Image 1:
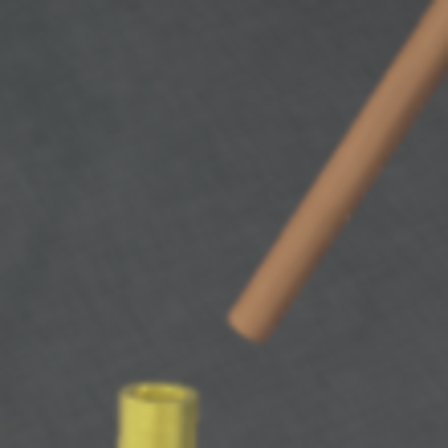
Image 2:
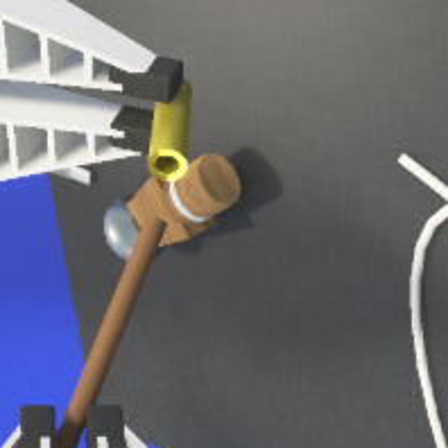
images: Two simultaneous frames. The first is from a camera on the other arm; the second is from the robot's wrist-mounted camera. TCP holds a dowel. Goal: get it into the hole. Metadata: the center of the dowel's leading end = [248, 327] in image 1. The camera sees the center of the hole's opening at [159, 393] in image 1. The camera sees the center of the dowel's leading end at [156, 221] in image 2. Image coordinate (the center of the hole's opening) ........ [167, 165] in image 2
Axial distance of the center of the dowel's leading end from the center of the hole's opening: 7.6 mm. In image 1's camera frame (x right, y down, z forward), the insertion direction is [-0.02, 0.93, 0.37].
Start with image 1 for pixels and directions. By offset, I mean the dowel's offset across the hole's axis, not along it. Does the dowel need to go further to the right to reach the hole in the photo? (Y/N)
N
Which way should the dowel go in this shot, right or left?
It should go left.
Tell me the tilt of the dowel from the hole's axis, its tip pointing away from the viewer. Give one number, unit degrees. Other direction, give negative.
15
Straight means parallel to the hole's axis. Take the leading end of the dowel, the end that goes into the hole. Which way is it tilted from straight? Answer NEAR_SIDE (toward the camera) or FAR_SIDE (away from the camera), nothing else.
FAR_SIDE
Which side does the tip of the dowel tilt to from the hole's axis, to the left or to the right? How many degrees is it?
27° left
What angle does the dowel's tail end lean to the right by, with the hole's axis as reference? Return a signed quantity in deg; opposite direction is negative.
27
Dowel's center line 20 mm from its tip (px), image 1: [352, 171]
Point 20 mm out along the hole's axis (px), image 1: [166, 202]
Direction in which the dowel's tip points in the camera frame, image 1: [-0.45, 0.69, 0.57]
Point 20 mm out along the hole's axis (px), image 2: [160, 229]
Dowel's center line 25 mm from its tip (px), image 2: [112, 330]
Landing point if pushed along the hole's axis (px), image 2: [159, 197]
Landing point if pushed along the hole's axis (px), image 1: [244, 399]
